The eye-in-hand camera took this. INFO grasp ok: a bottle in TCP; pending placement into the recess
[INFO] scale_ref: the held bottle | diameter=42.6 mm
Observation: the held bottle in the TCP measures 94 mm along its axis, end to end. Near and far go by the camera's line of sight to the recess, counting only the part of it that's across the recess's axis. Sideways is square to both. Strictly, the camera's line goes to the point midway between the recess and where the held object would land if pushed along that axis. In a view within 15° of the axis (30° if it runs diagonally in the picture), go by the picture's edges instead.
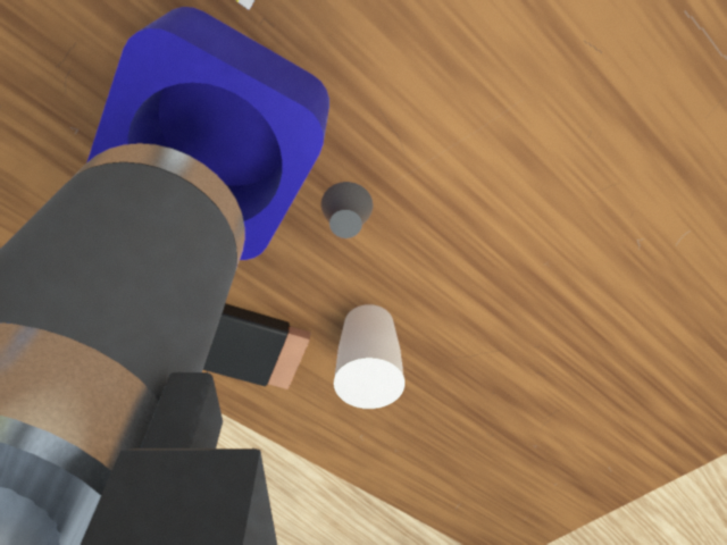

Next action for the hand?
It's lined up and straight, so guide it straight in.
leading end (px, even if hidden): (161, 221)
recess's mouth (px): (205, 160)
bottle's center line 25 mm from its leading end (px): (126, 278)
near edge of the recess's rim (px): (243, 98)
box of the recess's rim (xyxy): [128, 83, 282, 225]
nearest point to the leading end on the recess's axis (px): (166, 227)
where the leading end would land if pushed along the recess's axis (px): (202, 154)
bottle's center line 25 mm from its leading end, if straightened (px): (126, 278)
